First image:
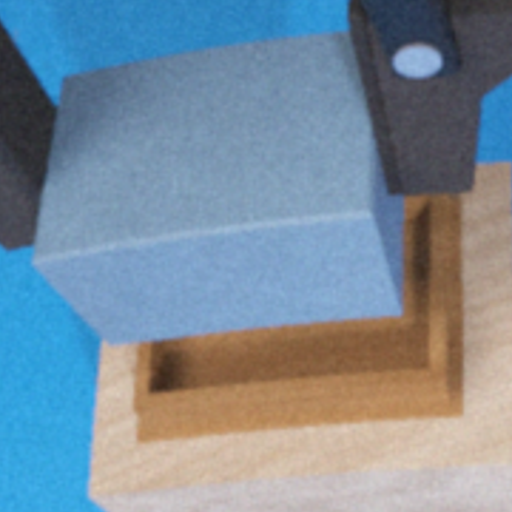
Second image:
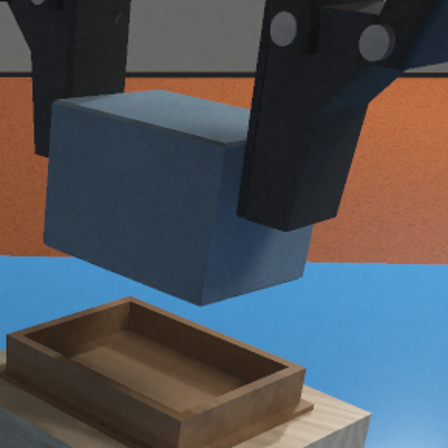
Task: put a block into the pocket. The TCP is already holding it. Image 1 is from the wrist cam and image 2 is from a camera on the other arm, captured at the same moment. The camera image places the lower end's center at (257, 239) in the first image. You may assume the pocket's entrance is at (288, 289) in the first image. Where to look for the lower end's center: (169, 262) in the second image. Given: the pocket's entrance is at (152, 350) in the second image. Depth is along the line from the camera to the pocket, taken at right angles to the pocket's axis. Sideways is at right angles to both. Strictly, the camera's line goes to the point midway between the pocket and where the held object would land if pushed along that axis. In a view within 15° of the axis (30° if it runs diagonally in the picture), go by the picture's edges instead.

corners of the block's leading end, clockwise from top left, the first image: (132, 179), (401, 146), (398, 313), (115, 343)
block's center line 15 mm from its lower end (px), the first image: (229, 184)
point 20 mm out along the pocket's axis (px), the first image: (258, 221)
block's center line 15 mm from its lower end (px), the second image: (180, 181)
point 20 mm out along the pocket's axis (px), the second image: (162, 252)
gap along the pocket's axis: 17.9 mm
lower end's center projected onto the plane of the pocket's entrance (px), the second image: (160, 349)
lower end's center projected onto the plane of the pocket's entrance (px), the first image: (285, 298)
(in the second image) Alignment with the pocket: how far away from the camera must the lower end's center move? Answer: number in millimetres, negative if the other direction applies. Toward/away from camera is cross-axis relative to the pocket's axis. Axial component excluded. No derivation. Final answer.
-0.9
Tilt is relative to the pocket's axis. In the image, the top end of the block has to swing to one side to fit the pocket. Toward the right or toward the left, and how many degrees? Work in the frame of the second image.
Toward the left, 2°
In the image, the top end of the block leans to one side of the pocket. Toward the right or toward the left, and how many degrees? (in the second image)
Toward the right, 2°
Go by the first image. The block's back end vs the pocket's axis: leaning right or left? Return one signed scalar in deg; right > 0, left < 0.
-1
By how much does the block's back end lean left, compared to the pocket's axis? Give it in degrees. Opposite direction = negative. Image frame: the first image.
1
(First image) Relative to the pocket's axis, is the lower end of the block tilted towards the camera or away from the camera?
away
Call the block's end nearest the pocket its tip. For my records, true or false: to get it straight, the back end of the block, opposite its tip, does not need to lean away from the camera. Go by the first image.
False
